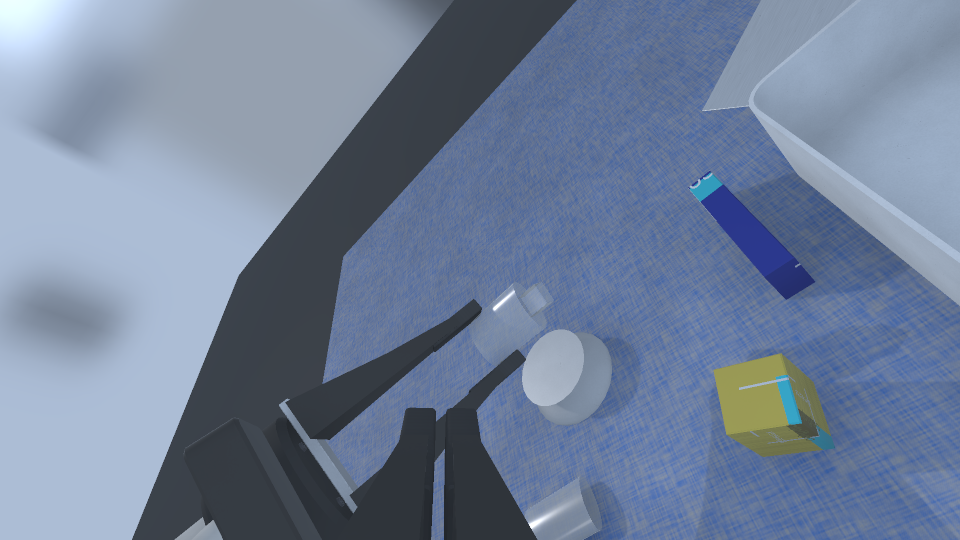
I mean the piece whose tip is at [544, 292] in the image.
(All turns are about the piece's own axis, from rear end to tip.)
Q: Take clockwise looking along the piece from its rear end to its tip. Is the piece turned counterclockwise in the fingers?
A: yes
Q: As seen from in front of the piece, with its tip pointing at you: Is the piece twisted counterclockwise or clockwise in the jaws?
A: clockwise
